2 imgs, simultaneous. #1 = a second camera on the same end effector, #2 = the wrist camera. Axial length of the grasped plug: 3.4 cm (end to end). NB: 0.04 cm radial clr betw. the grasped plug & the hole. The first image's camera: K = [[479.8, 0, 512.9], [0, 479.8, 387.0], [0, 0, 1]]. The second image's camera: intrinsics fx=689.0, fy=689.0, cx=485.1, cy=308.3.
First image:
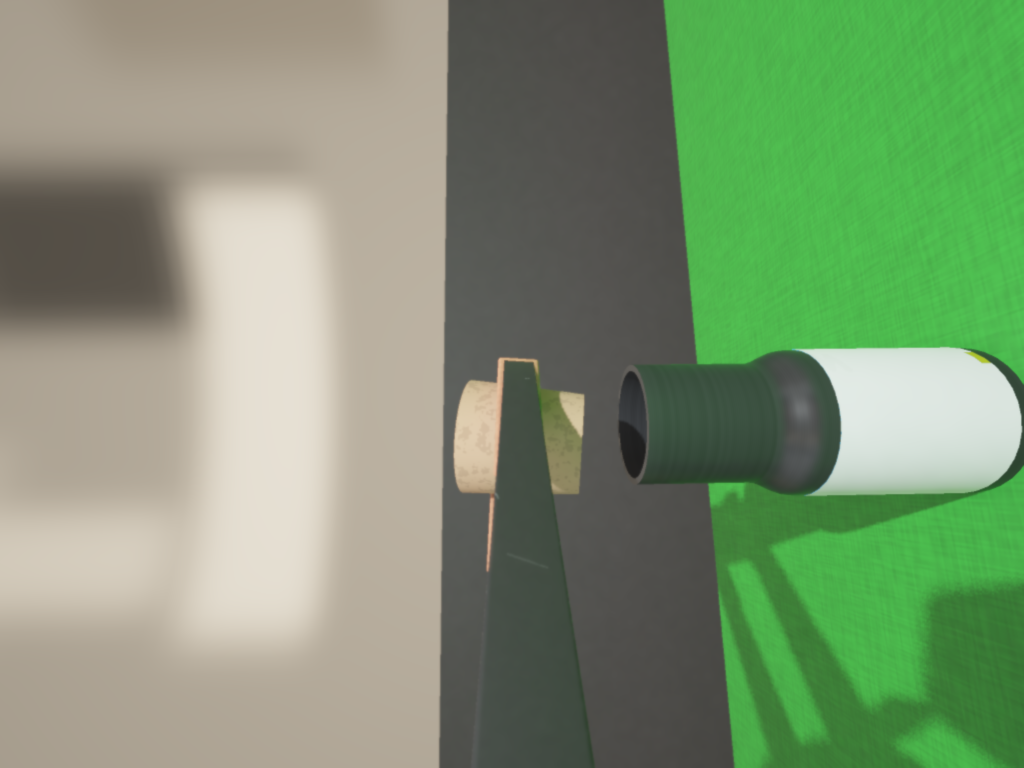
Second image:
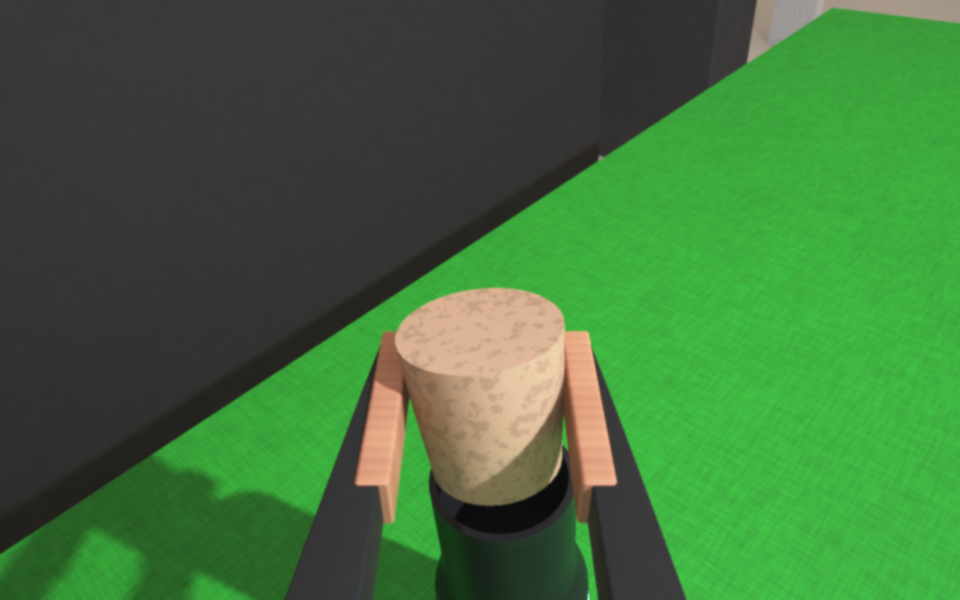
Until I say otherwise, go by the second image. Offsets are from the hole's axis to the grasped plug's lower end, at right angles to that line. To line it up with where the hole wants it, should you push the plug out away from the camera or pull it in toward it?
Push out
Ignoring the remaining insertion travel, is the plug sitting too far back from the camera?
No.
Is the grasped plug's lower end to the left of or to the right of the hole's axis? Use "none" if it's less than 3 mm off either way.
none
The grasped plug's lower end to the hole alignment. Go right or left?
Right
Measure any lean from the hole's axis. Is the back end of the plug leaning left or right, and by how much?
Left, 1.7°
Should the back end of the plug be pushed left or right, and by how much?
Right, 1.7°
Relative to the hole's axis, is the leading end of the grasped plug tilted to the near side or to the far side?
Near side
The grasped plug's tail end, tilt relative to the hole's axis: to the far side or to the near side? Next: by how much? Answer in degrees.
9.6° to the far side
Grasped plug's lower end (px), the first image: (581, 443)
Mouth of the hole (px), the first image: (631, 424)
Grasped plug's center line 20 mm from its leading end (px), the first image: (514, 439)
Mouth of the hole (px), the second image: (502, 475)
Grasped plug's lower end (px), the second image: (496, 457)
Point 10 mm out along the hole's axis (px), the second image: (499, 449)
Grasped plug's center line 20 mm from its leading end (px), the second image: (486, 385)
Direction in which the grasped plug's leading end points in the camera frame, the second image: [0.11, 0.87, 0.48]
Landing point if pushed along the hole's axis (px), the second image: (500, 502)
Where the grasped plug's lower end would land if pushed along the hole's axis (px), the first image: (636, 442)
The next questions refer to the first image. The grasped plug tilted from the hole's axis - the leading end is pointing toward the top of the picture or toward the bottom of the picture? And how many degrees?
4.8° down
